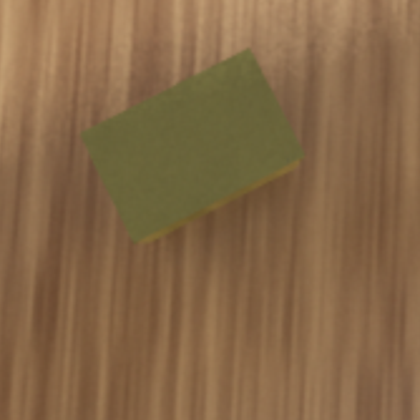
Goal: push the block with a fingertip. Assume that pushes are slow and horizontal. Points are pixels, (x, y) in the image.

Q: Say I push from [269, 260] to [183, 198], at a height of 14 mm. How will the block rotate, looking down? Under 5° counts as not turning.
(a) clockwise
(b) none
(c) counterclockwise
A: a

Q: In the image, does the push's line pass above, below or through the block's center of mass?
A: Below it
